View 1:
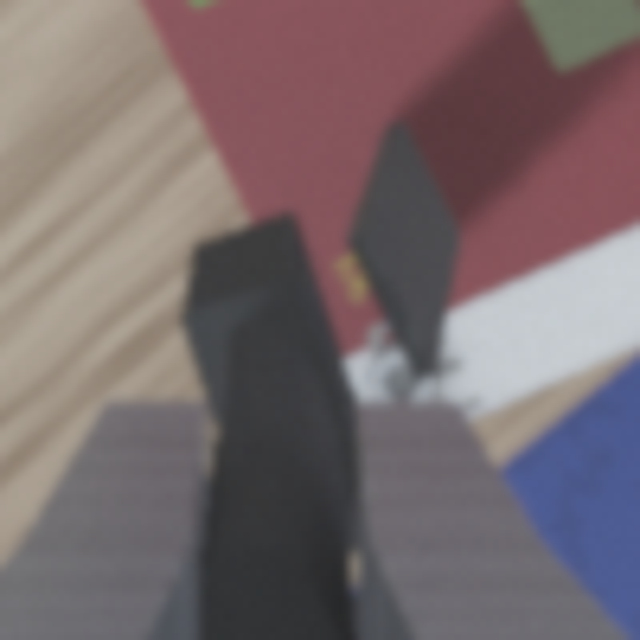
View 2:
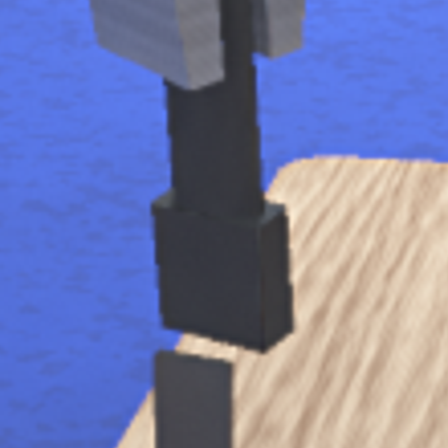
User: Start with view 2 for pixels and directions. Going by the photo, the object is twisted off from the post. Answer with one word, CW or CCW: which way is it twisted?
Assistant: CW
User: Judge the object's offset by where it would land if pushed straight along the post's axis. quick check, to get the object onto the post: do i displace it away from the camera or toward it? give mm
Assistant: toward the camera, 6 mm
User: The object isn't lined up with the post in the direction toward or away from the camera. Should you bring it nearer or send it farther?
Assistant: Nearer
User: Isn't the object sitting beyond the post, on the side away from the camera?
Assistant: Yes
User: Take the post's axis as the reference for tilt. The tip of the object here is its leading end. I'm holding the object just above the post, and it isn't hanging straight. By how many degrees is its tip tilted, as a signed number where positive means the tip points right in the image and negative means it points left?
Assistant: 4°
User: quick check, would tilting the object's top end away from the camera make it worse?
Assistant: no
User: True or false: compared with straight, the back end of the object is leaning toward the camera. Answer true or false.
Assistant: true
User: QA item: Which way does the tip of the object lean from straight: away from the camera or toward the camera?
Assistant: The tip leans 8° away from the camera.
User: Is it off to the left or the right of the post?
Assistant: right
